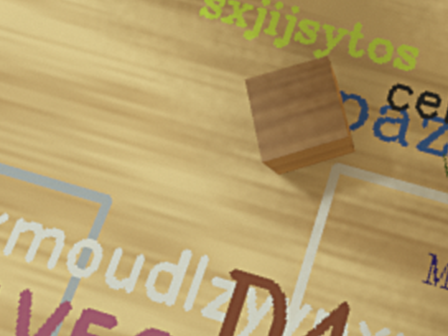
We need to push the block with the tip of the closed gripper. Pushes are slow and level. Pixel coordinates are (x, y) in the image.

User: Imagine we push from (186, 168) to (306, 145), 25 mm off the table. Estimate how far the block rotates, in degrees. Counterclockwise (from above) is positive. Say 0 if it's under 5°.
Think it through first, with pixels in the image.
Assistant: In the image, it goes mostly right.
The center of mass is at (302, 117). Projected to the push's height, it's at (298, 111).
The push's line passes below the center of mass.
Pushing right, below the center of mass, turns it counterclockwise.
Answer: 54
